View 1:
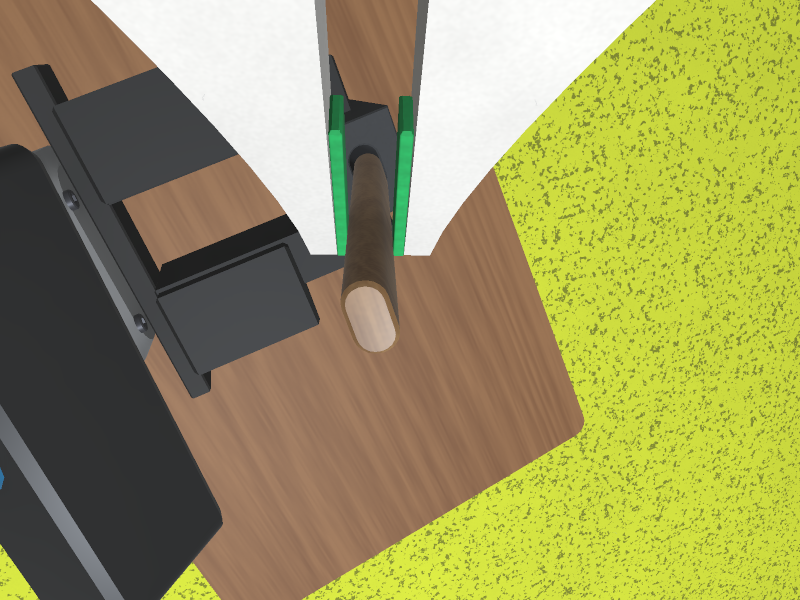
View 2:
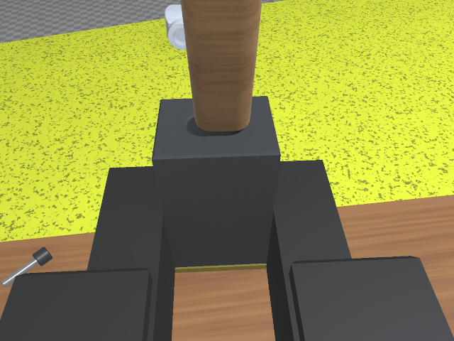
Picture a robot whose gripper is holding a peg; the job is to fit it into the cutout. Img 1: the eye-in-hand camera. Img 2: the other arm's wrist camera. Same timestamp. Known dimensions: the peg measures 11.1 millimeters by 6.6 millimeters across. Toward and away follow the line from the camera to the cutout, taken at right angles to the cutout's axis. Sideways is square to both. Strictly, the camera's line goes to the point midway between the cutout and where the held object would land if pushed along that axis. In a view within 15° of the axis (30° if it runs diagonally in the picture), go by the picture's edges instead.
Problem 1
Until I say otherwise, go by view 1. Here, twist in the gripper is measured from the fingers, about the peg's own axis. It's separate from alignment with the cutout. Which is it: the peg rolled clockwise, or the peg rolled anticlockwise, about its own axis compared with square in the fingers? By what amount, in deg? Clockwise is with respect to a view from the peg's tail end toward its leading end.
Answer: 18.4 degrees anticlockwise
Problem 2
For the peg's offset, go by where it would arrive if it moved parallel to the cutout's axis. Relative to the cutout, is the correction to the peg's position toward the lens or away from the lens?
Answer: Toward the lens
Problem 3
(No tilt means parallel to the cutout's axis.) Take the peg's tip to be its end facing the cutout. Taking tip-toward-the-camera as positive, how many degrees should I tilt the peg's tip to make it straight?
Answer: 11.6 degrees
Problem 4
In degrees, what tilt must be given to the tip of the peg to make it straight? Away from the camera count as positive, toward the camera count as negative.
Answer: -11.6°
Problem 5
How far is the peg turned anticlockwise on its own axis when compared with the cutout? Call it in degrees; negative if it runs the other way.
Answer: -1.6
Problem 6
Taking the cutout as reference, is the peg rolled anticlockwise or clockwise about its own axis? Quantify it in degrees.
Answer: 1.6 degrees clockwise
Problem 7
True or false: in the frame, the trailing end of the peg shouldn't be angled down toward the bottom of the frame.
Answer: True
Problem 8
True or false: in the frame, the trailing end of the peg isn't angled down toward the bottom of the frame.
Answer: False
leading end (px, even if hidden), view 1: (371, 175)
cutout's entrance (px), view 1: (367, 169)
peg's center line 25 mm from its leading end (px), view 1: (371, 206)
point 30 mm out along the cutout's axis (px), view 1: (408, 189)
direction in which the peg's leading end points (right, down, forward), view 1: [-0.03, -0.42, 0.91]
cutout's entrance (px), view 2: (215, 123)
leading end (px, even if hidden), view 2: (222, 119)
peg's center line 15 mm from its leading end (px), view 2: (221, 65)
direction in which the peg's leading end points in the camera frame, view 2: [-0.01, 0.47, 0.88]
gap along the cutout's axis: 0.9 mm
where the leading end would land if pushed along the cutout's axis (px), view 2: (222, 123)
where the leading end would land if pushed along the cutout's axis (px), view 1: (370, 175)
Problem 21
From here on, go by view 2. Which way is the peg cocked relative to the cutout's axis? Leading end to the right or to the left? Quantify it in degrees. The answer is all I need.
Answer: 0.2 degrees left
